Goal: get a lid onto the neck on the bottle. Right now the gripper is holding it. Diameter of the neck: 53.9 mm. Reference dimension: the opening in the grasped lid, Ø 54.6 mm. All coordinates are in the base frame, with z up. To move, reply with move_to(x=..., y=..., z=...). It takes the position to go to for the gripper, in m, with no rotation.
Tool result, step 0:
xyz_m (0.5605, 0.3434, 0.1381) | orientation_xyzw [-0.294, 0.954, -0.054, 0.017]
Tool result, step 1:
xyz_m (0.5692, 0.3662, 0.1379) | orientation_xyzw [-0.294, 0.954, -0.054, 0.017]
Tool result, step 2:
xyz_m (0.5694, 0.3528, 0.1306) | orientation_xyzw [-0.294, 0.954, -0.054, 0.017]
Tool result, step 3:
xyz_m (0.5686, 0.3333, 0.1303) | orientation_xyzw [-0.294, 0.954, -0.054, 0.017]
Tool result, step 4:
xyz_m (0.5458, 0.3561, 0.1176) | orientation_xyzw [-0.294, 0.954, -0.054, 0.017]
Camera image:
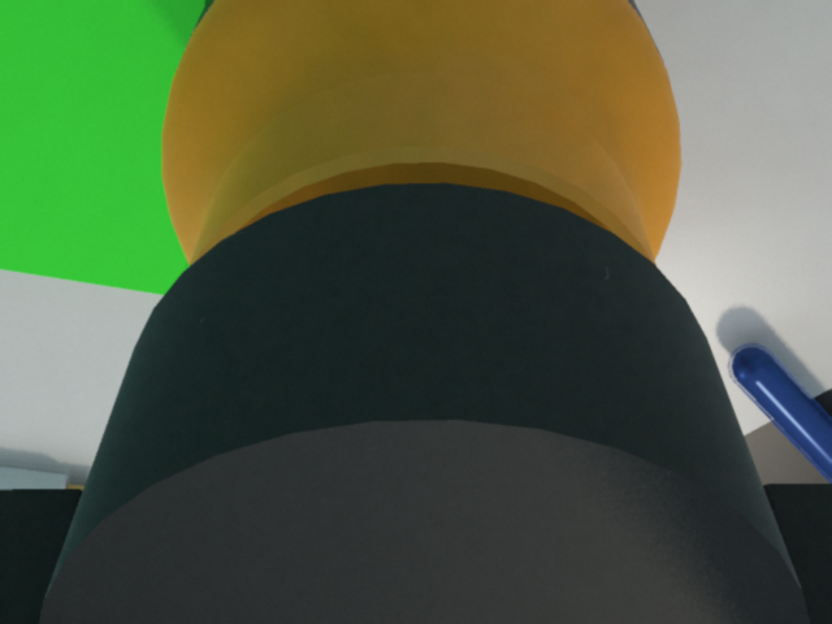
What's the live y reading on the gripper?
0.3561 m

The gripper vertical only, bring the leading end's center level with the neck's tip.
move_to(x=0.5458, y=0.3561, z=0.1080)

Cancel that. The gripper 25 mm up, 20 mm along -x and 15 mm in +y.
move_to(x=0.5258, y=0.3711, z=0.1426)

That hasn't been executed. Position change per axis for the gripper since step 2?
(-0.0236, 0.0033, -0.0130)
